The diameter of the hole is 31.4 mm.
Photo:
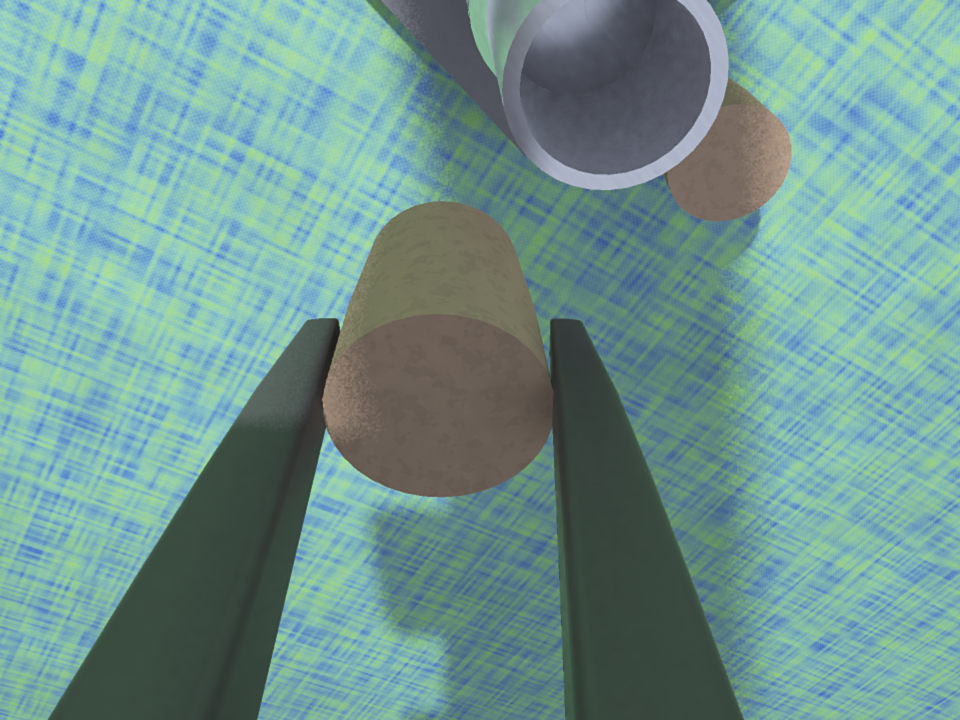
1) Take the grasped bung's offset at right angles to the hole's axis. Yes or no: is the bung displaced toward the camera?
No

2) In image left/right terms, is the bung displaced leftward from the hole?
Yes

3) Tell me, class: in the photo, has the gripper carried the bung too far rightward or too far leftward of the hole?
It has carried it too far leftward.

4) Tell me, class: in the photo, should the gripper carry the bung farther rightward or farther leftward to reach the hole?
It should carry it farther rightward.

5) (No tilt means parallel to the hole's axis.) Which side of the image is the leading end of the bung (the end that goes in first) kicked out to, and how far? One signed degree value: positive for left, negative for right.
-2°
